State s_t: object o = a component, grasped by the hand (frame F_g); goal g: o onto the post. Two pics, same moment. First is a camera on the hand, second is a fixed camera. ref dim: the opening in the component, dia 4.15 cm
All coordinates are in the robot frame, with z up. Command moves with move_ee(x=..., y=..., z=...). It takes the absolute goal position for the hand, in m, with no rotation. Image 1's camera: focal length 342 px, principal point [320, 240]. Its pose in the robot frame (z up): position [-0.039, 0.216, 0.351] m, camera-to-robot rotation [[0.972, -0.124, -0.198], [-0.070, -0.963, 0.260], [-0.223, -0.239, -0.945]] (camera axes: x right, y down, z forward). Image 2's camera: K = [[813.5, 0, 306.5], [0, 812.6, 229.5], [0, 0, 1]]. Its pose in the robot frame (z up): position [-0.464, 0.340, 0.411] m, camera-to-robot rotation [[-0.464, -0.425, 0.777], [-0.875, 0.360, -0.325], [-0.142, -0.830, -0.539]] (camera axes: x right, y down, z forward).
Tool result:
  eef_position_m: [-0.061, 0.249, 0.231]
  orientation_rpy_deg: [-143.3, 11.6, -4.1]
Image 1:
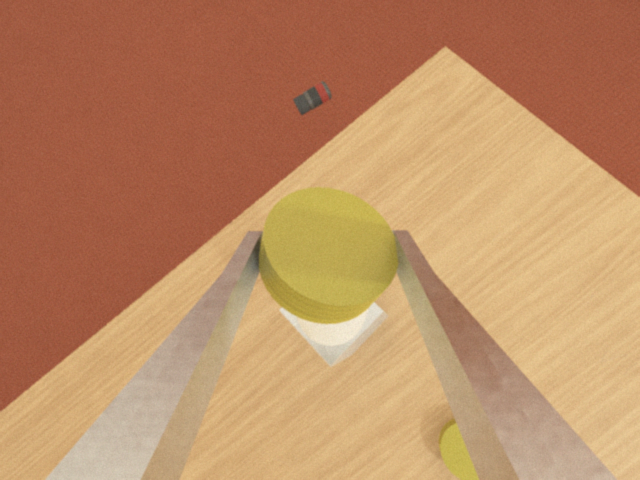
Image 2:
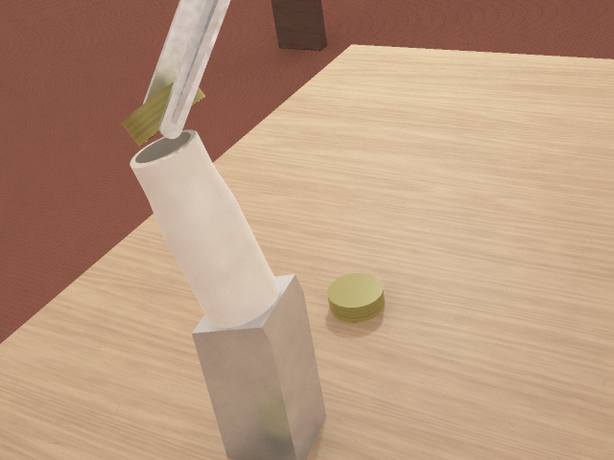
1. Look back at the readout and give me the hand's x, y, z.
[-0.061, 0.249, 0.231]
